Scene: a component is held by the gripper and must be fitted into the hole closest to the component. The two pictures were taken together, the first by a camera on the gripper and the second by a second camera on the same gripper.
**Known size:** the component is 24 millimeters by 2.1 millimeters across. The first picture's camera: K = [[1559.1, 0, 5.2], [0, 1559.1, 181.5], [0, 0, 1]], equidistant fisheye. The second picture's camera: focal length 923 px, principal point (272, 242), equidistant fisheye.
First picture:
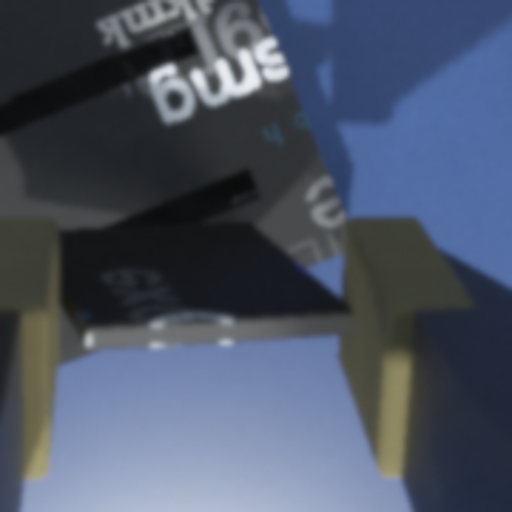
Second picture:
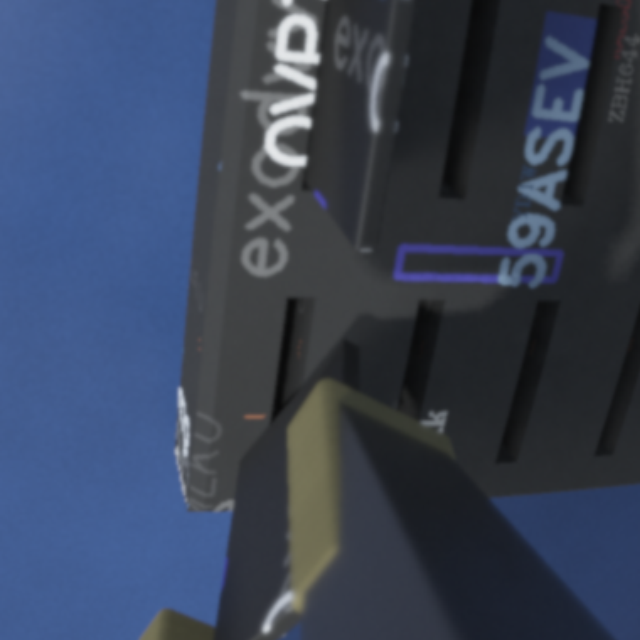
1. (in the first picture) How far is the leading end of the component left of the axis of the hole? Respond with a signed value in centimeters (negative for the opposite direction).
0.05
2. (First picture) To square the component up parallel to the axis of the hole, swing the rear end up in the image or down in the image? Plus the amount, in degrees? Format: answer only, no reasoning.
up, 8°
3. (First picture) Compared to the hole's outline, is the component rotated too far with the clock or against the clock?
with
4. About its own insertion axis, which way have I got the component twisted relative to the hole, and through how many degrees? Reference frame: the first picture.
Clockwise, through 23 degrees.
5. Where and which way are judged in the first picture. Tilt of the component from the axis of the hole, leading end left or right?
left
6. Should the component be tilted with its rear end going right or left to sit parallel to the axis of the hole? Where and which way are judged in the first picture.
left
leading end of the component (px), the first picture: (138, 234)
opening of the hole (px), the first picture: (145, 227)
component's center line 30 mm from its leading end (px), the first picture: (220, 324)
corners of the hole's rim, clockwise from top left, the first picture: (30, 256), (249, 167), (261, 197), (42, 286)
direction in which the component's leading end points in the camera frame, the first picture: [-0.16, -0.23, 0.96]
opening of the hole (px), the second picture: (288, 390)
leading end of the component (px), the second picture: (296, 406)
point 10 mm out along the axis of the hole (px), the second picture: (306, 434)
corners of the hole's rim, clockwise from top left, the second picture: (286, 296), (316, 297), (289, 473), (262, 473)
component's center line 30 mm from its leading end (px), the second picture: (276, 616)
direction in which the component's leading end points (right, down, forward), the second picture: [0.08, -0.54, 0.84]
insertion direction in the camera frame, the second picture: [-0.20, -0.37, 0.91]
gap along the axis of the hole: 0.46 cm
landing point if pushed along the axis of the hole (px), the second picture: (288, 386)
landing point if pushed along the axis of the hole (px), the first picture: (141, 230)
